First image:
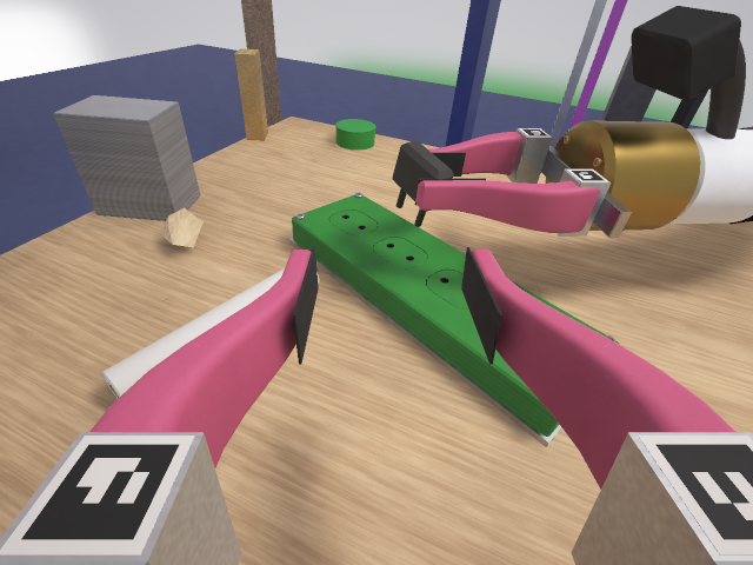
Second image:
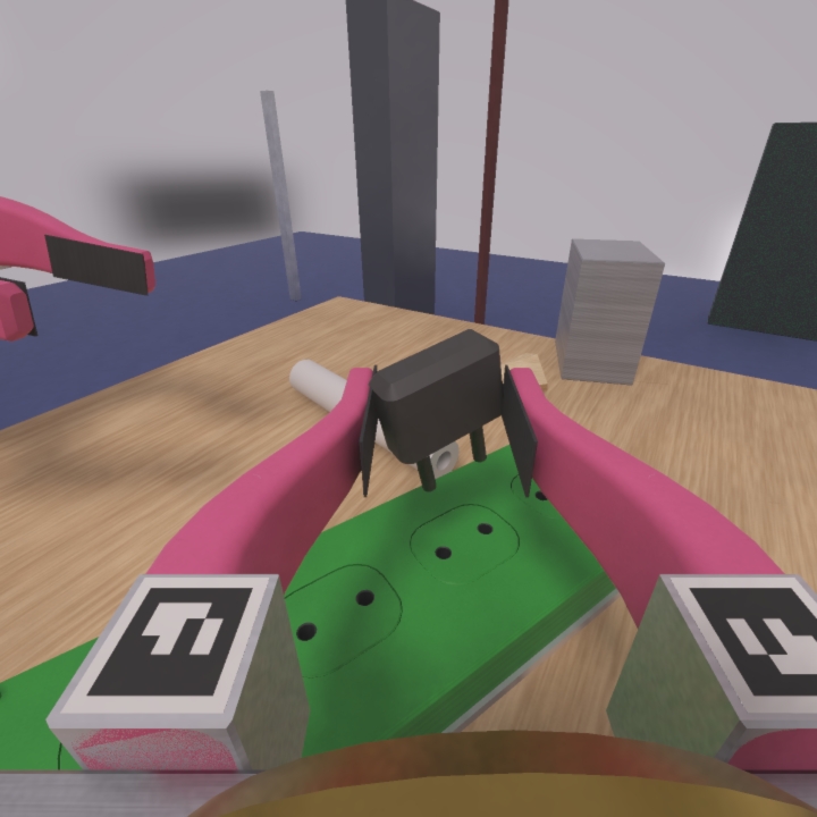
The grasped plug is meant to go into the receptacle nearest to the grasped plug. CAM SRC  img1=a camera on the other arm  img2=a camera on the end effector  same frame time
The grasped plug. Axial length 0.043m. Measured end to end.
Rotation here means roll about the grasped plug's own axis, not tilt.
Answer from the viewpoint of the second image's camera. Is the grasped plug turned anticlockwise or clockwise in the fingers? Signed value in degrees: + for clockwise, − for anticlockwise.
-30.4
